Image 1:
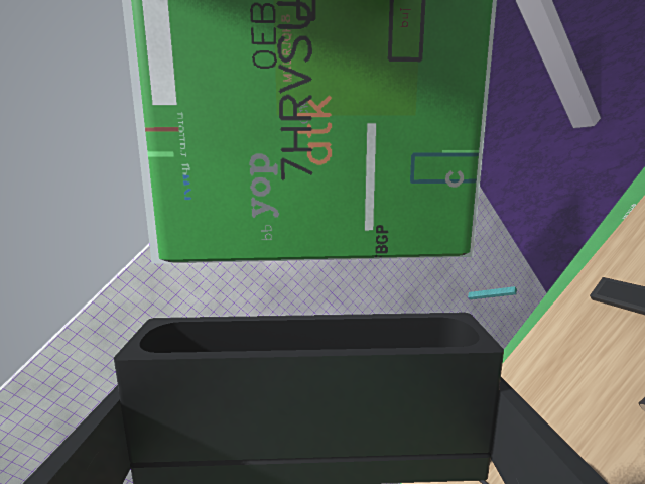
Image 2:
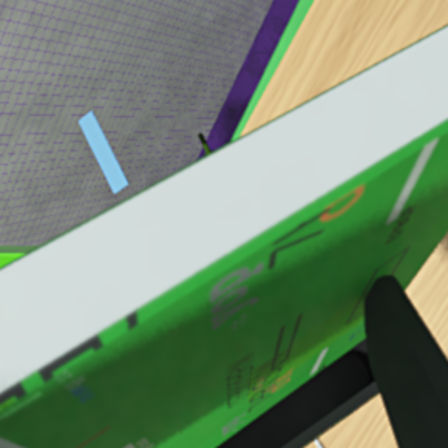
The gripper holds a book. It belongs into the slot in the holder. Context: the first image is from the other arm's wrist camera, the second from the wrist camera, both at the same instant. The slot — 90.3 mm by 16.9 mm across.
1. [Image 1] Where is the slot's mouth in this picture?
(311, 333)
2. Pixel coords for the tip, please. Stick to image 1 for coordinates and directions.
(317, 254)
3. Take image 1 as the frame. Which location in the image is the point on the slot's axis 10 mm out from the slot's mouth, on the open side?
(311, 299)
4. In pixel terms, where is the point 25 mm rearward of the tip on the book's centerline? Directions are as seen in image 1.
(316, 162)
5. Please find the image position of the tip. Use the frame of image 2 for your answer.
(260, 386)
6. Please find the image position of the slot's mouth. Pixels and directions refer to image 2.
(264, 422)
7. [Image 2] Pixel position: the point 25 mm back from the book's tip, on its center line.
(264, 366)
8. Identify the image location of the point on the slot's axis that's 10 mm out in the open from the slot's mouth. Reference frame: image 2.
(265, 417)
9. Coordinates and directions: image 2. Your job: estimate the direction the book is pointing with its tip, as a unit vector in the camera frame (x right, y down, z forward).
[0.00, 0.58, 0.81]
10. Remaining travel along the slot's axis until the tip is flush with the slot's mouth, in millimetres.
20 mm
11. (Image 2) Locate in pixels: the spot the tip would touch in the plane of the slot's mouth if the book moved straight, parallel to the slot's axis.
(257, 398)
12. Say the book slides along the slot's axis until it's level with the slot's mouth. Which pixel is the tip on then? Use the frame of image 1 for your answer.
(317, 322)
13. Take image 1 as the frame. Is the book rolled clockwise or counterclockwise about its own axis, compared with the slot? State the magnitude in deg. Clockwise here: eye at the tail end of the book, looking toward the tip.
1.8° counterclockwise
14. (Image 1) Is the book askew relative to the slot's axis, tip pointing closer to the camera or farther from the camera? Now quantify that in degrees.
0.8° closer
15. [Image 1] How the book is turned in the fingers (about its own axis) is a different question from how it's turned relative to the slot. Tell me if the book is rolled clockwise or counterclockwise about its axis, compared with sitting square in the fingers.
Counterclockwise
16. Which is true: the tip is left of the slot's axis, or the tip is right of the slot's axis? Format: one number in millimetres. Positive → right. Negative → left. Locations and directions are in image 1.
2
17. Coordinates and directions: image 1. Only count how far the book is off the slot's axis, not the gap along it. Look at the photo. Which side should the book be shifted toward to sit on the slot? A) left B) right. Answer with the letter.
A
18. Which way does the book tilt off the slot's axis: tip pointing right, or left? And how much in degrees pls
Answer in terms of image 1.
0.0°
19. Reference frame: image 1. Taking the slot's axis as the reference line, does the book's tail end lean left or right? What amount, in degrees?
0.0°
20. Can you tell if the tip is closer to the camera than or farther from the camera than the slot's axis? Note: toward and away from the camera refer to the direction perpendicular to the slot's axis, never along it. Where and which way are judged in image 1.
Farther
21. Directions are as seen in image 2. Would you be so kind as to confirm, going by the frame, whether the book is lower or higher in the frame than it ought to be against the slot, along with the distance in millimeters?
Higher, 7 mm
